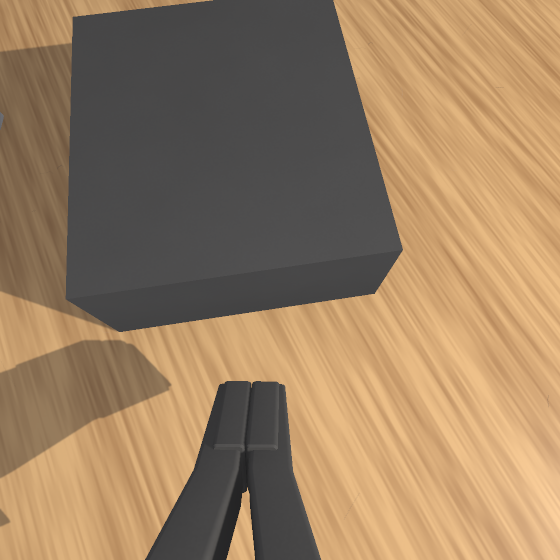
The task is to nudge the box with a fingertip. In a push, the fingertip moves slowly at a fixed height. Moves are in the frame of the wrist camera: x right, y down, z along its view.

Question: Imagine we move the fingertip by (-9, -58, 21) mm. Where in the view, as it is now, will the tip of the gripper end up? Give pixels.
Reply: (231, 226)

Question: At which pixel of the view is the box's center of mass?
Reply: (225, 157)

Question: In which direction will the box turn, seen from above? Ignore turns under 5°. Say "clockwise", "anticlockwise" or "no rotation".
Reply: no rotation

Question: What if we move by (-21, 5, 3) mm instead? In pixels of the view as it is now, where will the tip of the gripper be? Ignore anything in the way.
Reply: (188, 417)
